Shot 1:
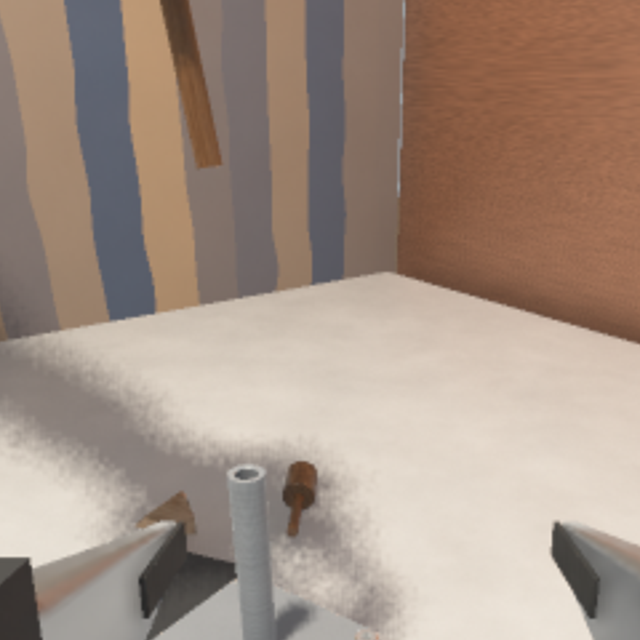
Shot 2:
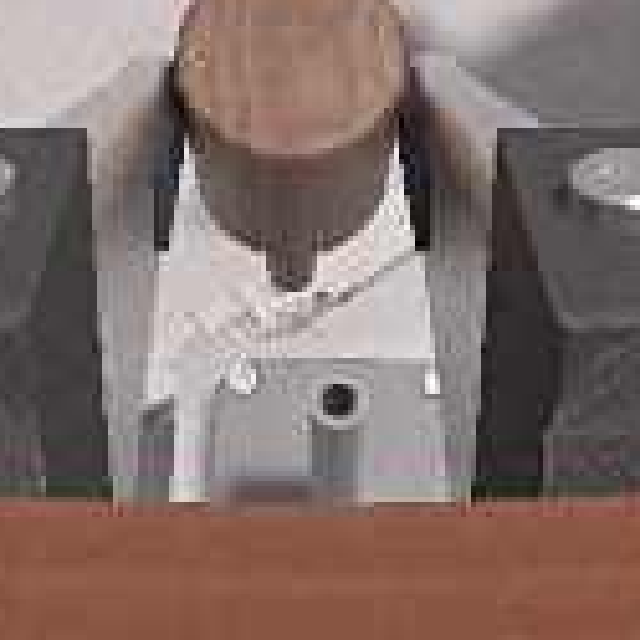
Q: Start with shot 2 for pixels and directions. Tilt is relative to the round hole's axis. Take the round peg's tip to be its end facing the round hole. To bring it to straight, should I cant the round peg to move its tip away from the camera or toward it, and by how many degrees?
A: Tip toward the camera, 10°

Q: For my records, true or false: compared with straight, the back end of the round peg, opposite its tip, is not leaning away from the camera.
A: True

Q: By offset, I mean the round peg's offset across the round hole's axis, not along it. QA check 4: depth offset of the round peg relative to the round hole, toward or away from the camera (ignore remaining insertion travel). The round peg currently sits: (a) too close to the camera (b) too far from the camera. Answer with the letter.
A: a

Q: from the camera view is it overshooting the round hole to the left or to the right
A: to the left

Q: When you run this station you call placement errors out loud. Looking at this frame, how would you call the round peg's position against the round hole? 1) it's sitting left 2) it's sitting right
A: 1
